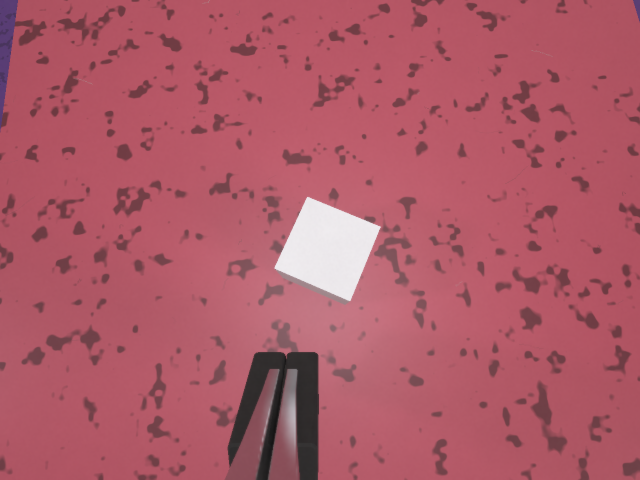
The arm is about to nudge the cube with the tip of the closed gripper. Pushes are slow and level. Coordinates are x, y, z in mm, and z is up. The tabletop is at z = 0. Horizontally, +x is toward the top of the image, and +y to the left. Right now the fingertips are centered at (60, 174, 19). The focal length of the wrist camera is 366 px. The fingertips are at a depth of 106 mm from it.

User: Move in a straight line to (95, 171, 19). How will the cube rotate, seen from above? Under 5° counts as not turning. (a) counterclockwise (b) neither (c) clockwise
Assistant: c

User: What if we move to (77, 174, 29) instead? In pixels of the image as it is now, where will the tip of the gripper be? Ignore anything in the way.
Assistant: (285, 322)

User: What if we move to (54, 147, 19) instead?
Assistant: (381, 404)

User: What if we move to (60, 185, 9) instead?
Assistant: (256, 375)
